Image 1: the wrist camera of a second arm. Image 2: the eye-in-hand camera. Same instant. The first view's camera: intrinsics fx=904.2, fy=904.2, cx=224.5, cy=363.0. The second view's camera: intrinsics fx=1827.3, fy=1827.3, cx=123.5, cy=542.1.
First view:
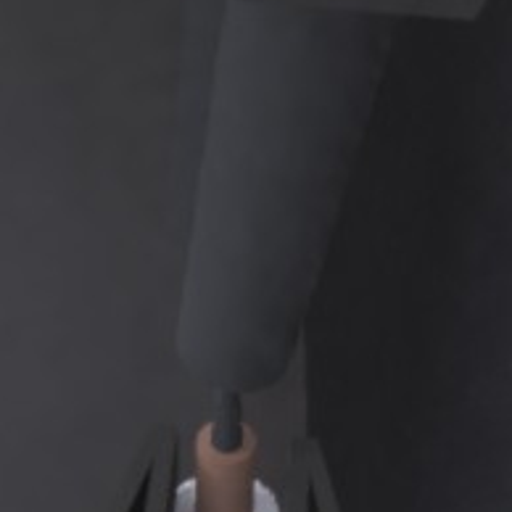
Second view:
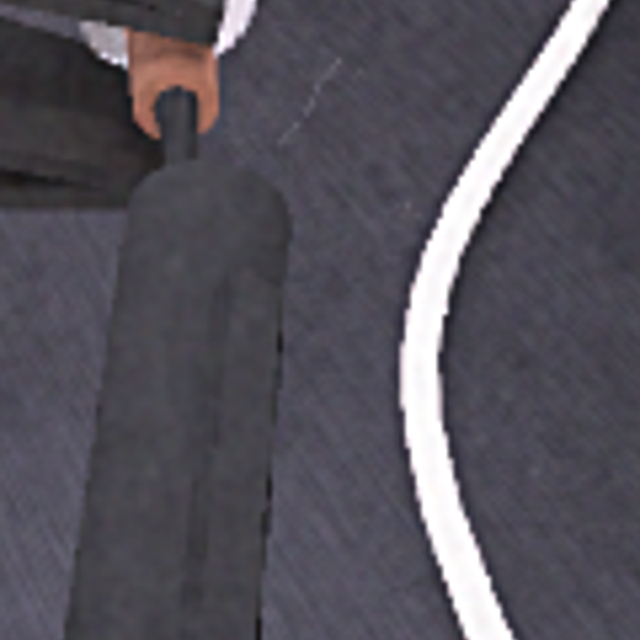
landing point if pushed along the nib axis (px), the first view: (233, 370)

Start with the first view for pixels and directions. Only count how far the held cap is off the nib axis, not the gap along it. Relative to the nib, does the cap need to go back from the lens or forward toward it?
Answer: Forward toward the lens, 1 mm.

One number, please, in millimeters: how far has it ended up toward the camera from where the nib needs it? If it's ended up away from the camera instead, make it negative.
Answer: -1 mm
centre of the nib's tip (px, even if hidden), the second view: (185, 183)
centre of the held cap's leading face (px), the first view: (234, 347)
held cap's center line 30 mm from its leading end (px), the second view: (165, 603)
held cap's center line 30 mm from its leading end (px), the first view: (299, 61)
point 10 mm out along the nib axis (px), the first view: (232, 297)
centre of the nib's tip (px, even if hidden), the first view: (229, 380)
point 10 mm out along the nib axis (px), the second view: (197, 284)

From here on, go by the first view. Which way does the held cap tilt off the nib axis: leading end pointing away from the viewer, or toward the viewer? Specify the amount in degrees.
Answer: away, 8 deg

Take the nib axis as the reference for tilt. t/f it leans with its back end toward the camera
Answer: true

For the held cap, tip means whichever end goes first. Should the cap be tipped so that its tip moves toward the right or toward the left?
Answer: Its tip should move toward the right.

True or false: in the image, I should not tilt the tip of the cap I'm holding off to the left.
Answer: True

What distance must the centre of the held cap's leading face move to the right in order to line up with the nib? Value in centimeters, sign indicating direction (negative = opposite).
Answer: 0.0
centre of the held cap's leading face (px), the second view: (208, 219)
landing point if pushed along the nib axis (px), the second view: (204, 189)
